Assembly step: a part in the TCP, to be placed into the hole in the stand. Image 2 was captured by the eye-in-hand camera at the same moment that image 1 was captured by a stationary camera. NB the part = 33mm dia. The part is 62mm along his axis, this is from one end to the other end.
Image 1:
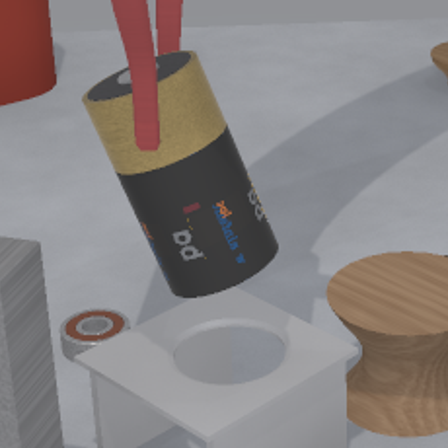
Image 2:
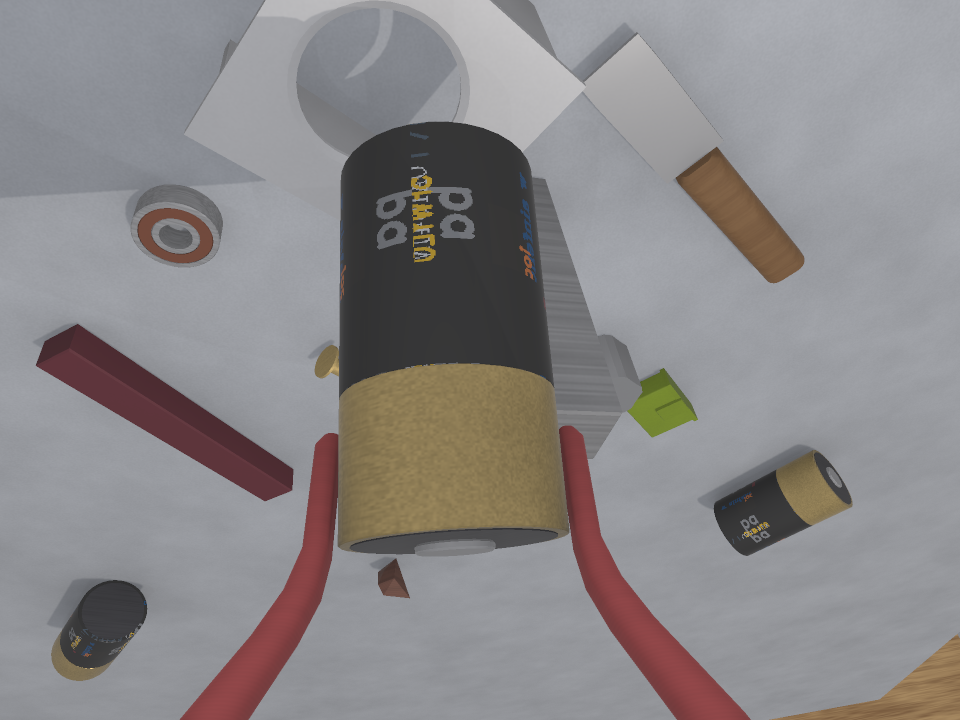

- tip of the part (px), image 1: [225, 267]
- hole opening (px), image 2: [380, 95]

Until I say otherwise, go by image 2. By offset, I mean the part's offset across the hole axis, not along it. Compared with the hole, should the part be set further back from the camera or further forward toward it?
Further back

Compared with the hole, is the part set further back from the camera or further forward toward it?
Further forward
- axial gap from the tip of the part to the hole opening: 34 mm
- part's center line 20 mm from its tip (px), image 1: [197, 207]
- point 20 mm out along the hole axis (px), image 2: [384, 149]
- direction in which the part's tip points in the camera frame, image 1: [0.32, 0.87, 0.37]

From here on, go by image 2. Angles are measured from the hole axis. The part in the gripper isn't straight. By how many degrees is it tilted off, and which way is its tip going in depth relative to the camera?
20.1°, tip toward the camera

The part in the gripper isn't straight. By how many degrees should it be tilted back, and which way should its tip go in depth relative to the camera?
20.1°, tip away from the camera
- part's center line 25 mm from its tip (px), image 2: [443, 314]
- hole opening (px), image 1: [229, 350]
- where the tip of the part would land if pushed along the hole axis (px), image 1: [230, 366]
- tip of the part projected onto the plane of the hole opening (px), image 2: [421, 87]
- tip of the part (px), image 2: [437, 183]
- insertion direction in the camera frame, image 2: [-0.13, -0.75, 0.64]

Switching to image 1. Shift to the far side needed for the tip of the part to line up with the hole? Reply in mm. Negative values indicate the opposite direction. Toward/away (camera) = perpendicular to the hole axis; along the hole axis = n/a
+9

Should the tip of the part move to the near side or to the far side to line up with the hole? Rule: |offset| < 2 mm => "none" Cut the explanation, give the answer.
far side
